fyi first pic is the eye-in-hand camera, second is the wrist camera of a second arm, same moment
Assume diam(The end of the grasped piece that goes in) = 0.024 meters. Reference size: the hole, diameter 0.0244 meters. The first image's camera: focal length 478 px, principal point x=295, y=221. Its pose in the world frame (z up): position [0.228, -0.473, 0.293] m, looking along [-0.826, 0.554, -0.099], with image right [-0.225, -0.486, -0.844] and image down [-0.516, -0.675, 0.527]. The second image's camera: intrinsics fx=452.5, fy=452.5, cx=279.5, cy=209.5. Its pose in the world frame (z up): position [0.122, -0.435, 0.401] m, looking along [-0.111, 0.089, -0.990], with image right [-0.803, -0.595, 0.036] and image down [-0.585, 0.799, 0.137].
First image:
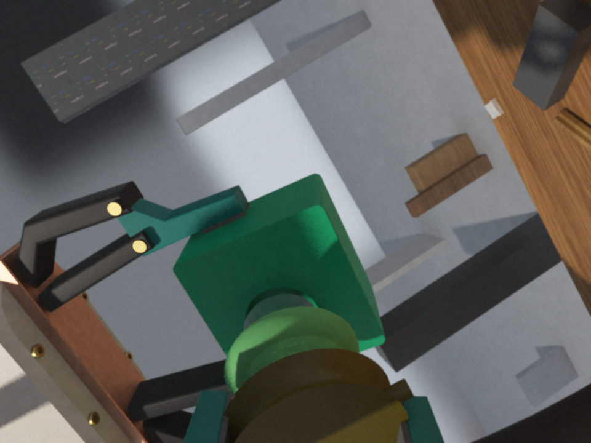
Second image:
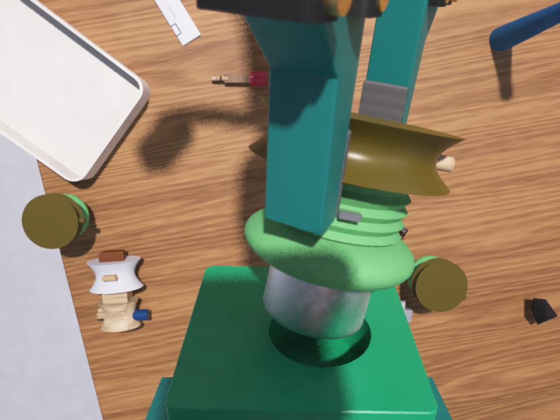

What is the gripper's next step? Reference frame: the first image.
Swing the grasped piece's tail end 15° to the left and 5° toward the viewer, pivoting on its tip. Move the grasped piece 0.6 mm to the right and 2.0 mm away from the viewer. Then slide it straight in.
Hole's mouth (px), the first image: x=283, y=320
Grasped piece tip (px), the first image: x=280, y=323
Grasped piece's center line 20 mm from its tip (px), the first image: x=295, y=370
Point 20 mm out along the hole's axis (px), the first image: x=280, y=360
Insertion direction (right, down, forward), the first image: [0.02, -0.38, 0.93]
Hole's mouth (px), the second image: x=319, y=329
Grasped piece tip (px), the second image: x=311, y=312
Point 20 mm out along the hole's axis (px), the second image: x=323, y=258
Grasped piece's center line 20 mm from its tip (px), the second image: x=330, y=233
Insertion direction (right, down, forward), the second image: [0.00, 0.90, 0.43]
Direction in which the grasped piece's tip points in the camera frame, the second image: [-0.20, 0.95, 0.26]
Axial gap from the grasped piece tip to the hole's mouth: 4.8 mm
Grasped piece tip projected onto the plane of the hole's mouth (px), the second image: x=311, y=328
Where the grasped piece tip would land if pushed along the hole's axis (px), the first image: x=281, y=315
